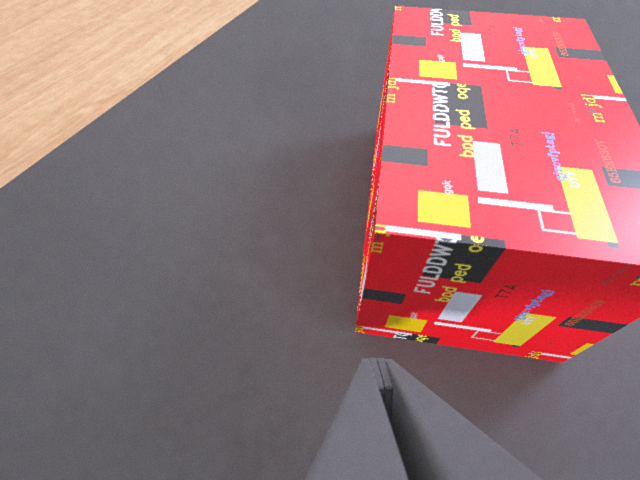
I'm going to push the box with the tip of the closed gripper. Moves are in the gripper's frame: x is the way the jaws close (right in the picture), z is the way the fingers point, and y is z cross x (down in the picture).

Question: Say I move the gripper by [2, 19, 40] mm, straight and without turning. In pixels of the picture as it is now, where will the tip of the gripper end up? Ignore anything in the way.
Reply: [365, 370]

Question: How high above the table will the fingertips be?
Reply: 19 mm

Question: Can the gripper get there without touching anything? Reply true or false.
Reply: true

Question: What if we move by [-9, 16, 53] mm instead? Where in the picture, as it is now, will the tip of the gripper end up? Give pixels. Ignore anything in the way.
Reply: [340, 349]

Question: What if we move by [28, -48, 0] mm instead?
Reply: [474, 237]

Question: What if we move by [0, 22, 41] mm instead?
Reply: [361, 376]

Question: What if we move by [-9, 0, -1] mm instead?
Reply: [347, 385]

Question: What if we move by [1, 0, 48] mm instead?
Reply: [362, 322]

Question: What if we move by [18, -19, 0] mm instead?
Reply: [437, 326]

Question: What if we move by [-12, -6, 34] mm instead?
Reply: [333, 321]

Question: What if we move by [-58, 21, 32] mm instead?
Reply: [222, 383]
